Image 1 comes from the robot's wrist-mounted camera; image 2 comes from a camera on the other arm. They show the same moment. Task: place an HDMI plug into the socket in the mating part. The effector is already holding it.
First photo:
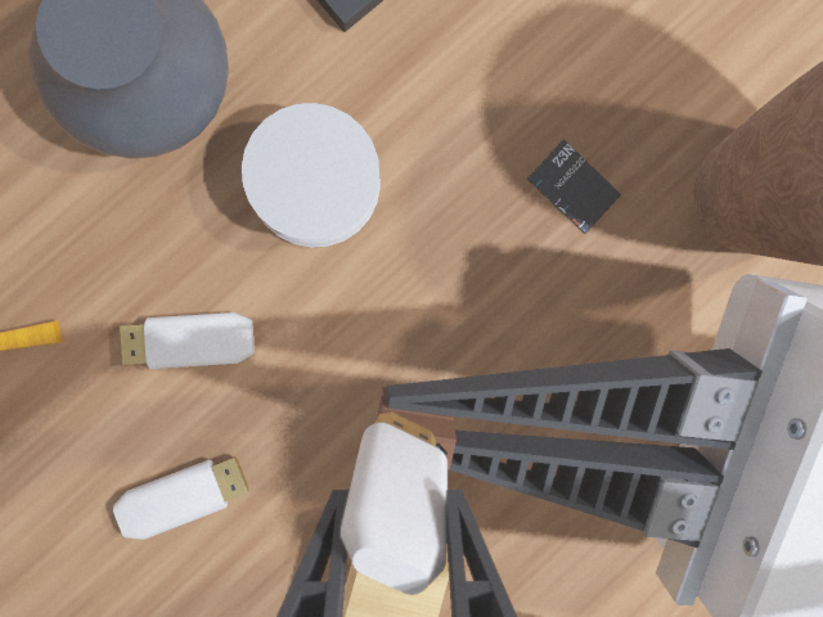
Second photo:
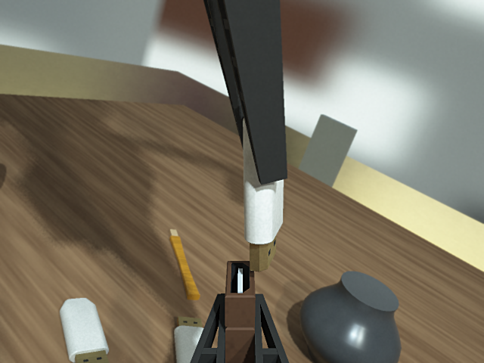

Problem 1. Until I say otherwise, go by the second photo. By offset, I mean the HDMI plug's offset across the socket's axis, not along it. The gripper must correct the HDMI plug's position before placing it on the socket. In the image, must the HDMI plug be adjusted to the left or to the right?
To the left
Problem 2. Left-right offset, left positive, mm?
-6.7 mm
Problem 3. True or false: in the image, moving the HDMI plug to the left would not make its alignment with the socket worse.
True
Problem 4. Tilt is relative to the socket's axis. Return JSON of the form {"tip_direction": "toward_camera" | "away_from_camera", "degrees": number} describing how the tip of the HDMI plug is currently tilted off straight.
{"tip_direction": "toward_camera", "degrees": 4}
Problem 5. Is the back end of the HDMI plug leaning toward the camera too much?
No
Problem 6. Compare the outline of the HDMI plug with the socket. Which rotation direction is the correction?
Counterclockwise
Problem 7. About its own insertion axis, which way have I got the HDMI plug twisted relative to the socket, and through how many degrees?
Clockwise, through 17 degrees.
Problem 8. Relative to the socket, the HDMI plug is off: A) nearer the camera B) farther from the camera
B
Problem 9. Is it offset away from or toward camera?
Away
